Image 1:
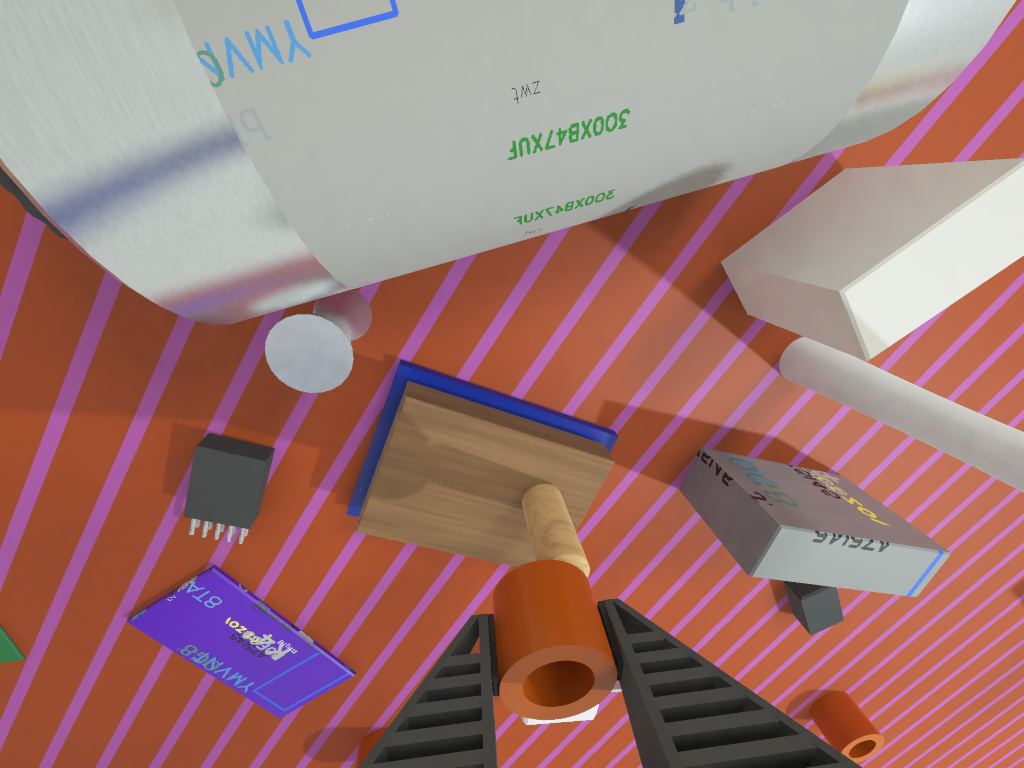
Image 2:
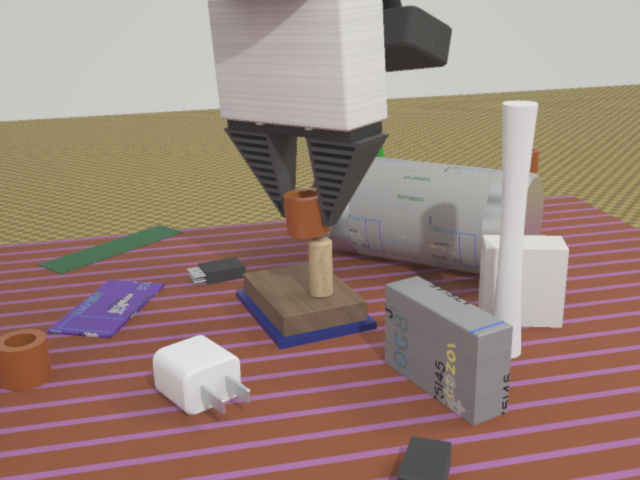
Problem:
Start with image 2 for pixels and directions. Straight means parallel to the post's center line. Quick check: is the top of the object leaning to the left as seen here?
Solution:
Yes.
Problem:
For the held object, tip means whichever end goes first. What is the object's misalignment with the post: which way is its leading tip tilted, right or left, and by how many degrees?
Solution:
Right, 3 degrees
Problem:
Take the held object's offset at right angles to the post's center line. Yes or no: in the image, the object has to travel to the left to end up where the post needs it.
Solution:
No
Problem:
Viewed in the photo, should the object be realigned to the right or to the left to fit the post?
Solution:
Right
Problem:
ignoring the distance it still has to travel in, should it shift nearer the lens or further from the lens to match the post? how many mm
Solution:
nearer the lens, 4.2 mm
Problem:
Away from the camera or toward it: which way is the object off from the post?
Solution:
away
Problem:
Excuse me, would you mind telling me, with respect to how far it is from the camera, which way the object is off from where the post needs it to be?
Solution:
Too far from the camera
